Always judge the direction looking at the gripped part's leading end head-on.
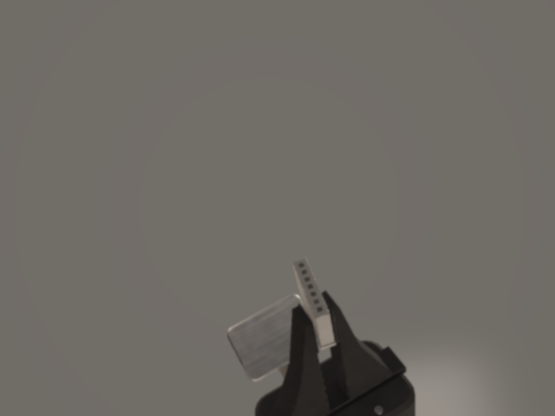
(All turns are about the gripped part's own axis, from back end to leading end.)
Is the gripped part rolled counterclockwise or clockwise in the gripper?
Clockwise
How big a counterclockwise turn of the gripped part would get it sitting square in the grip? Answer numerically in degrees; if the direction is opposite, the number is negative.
12
